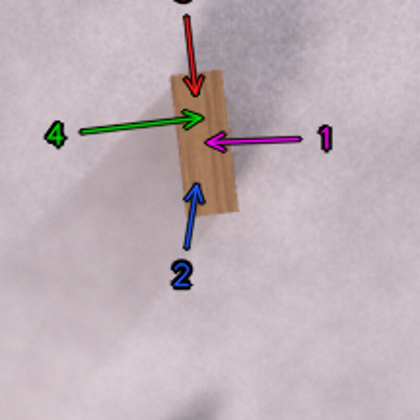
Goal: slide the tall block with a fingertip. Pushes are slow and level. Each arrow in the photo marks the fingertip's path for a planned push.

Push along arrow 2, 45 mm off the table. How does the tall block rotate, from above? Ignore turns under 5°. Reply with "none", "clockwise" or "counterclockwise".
none
